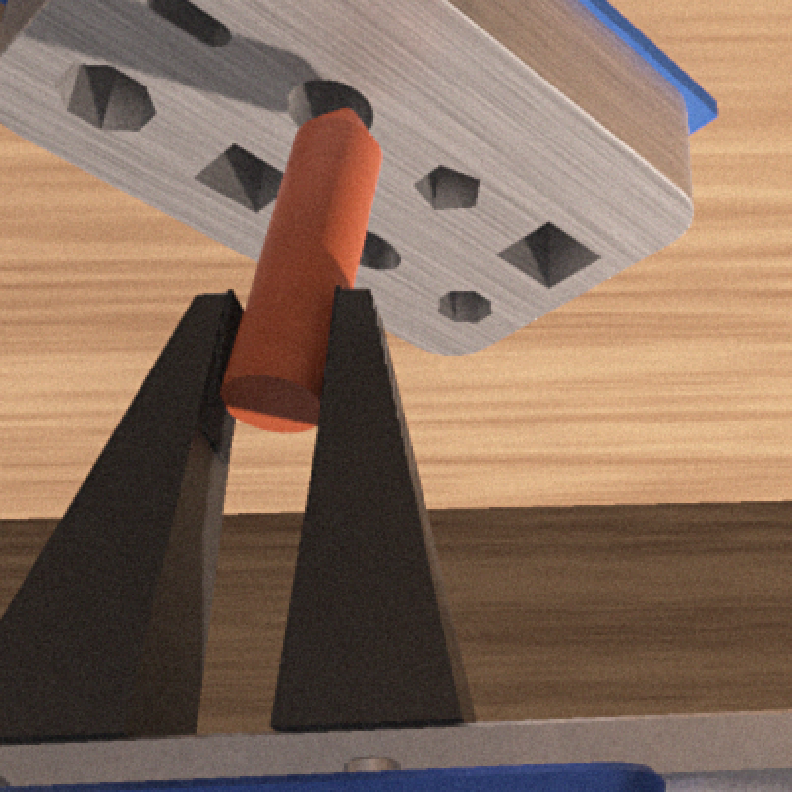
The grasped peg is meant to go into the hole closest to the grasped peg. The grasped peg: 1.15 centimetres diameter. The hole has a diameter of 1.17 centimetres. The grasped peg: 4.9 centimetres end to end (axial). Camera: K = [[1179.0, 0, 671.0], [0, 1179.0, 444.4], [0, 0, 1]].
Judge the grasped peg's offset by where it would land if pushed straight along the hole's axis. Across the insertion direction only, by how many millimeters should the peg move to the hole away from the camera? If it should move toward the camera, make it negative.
+2.2 mm

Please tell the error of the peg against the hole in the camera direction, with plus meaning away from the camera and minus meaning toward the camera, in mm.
-2.2 mm

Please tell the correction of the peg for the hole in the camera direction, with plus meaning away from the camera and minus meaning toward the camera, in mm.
+2.2 mm

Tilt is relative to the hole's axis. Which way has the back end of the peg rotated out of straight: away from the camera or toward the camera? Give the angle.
Toward the camera, 2.4°

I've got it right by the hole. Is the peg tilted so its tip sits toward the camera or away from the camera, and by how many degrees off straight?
Tip away from the camera, 2.4°

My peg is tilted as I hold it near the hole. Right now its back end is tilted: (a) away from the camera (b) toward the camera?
b

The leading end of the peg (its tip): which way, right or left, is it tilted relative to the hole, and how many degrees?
Right, 4.8°

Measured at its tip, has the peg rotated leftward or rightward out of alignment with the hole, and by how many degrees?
Rightward, 4.8°

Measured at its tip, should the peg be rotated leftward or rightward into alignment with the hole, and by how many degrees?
Leftward, 4.8°

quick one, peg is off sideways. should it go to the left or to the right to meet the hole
to the left
